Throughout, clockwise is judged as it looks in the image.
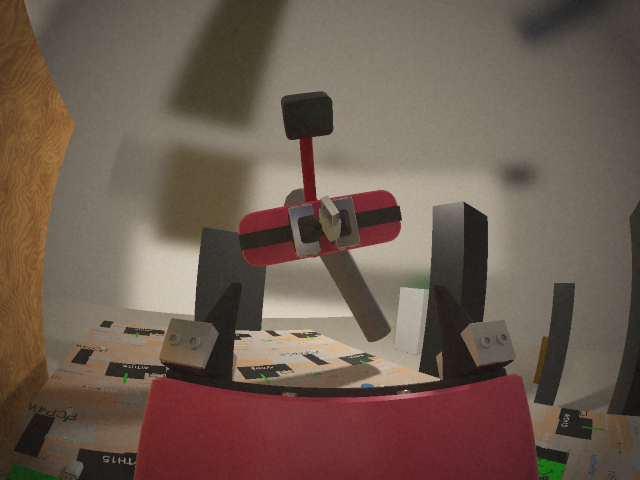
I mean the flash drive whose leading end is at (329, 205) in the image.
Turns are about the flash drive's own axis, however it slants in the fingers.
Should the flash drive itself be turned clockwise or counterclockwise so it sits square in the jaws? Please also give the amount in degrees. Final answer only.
18° clockwise
